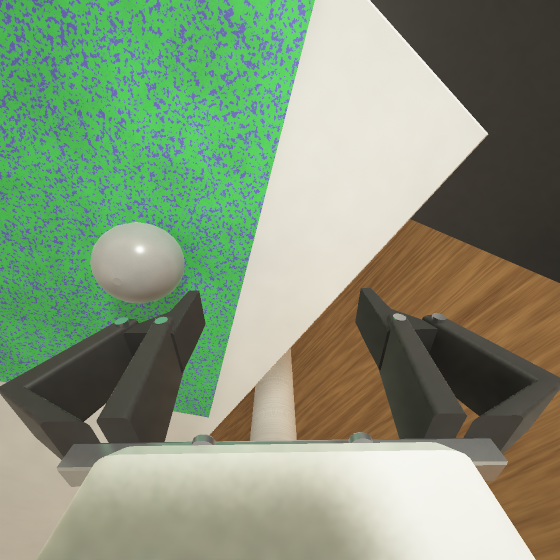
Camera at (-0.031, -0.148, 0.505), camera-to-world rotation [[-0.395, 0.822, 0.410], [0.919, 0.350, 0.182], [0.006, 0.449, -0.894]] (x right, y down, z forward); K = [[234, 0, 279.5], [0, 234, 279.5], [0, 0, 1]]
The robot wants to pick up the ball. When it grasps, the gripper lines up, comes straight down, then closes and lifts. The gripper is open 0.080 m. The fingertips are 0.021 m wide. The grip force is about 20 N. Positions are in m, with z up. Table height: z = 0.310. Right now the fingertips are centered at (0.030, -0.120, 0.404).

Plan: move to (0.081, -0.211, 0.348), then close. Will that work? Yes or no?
Yes

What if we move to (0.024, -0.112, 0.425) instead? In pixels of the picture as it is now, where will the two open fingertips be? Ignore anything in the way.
(211, 331) and (397, 328)

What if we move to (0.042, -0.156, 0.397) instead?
(134, 296) and (284, 294)
